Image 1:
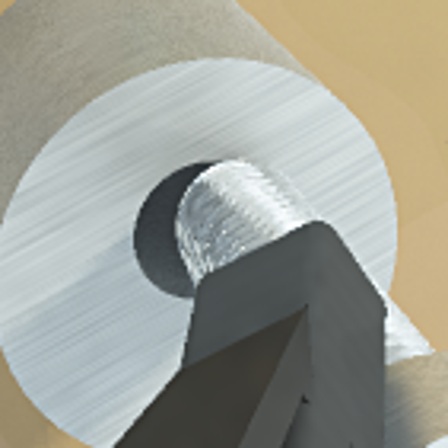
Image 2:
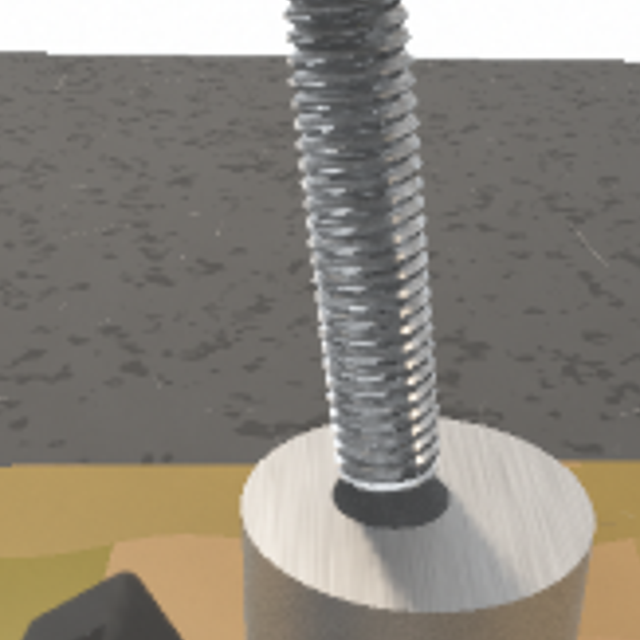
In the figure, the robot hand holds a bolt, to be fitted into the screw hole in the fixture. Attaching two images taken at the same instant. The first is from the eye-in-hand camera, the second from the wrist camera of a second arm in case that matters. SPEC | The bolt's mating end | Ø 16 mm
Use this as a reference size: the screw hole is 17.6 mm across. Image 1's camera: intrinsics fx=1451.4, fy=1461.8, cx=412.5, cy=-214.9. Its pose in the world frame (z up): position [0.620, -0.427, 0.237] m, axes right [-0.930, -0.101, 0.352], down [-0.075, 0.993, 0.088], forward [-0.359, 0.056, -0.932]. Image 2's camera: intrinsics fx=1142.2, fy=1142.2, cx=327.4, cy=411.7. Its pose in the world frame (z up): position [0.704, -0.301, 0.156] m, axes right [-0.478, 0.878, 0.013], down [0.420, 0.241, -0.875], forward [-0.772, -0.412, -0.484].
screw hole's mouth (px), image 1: [203, 230]
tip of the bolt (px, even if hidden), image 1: [237, 220]
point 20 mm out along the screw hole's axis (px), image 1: [242, 297]
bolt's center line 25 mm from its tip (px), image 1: [278, 284]
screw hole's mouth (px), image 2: [390, 495]
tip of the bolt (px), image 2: [388, 465]
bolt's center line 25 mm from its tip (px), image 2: [374, 314]
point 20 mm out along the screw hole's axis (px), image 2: [396, 374]
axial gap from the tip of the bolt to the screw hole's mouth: 3 mm
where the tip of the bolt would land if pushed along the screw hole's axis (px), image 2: [388, 480]
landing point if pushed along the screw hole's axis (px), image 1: [232, 212]
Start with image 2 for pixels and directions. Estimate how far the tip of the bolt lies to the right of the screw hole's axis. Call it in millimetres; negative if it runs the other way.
-1
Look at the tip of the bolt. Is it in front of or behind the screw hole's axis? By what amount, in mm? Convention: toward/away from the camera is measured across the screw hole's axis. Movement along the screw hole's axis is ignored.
4 mm behind
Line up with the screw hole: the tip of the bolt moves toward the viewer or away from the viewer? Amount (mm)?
4 mm toward
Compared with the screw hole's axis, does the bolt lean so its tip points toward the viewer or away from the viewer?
away
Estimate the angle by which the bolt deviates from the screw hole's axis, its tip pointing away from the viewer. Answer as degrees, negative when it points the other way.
2
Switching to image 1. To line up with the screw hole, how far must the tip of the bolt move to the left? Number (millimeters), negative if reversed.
4
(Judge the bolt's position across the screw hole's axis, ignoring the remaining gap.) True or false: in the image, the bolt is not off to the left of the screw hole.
True
